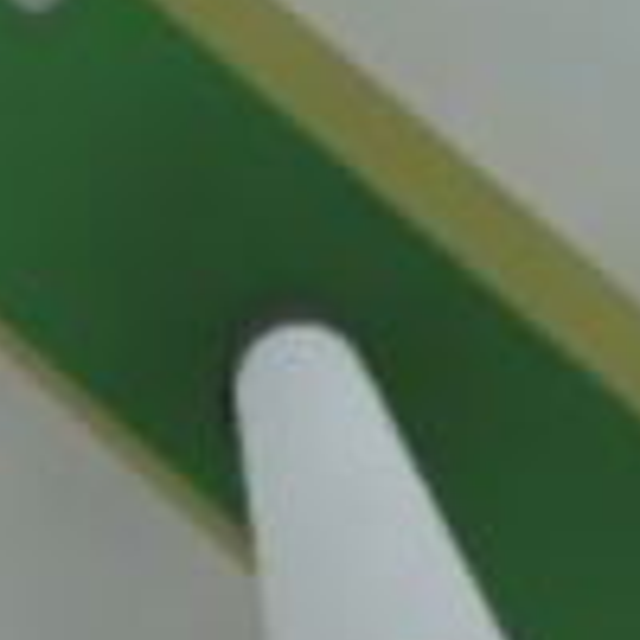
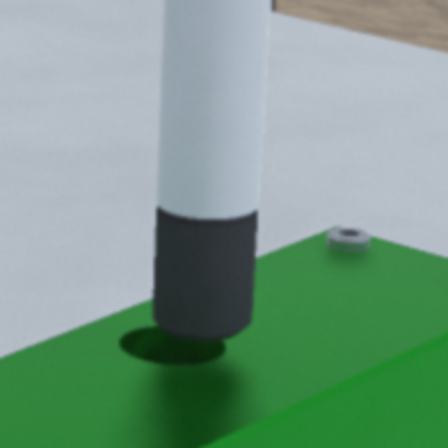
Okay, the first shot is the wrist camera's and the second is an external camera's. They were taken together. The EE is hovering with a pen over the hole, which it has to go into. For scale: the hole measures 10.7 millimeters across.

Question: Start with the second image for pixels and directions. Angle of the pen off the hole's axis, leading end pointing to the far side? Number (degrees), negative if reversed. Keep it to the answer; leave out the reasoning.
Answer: 0.9
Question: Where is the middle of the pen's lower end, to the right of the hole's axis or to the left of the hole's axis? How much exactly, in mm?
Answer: Right, 3 mm
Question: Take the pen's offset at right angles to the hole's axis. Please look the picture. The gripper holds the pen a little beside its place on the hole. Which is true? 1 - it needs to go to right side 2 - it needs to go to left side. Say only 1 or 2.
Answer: 2
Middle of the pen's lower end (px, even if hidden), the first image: [294, 368]
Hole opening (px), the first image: [286, 399]
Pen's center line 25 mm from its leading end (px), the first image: [310, 420]
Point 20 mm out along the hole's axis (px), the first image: [293, 437]
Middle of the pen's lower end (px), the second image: [201, 326]
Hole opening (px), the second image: [172, 344]
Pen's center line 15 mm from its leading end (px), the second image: [208, 181]
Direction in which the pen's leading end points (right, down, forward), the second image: [-0.01, 0.90, 0.45]
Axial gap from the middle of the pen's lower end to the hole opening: 2 mm
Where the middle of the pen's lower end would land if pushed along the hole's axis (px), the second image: [200, 348]
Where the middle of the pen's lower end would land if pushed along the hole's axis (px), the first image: [293, 365]
